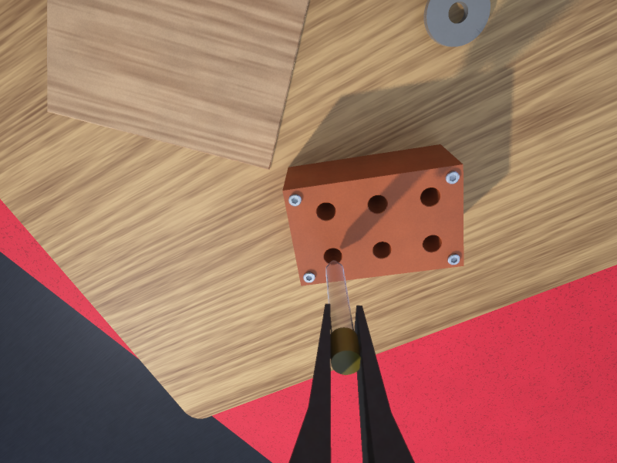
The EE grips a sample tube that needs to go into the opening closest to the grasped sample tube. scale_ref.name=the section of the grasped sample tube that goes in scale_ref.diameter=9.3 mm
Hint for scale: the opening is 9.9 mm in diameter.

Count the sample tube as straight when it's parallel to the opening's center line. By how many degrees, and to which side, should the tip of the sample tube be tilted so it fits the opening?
2° to the right
